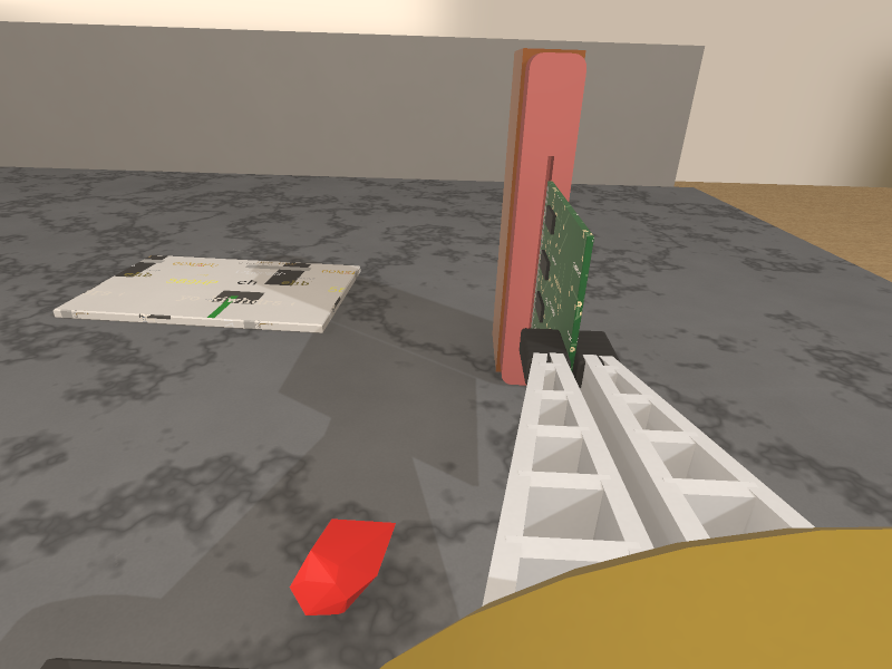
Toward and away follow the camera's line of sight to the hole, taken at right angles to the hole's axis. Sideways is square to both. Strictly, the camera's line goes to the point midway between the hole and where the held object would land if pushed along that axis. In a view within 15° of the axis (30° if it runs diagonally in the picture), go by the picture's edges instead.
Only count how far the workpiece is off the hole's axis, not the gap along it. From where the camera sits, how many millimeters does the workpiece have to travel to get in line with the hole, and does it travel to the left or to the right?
3.2 mm, to the right

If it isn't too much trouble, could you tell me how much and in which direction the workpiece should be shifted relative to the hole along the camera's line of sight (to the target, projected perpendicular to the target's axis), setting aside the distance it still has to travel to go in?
5.5 mm toward the camera
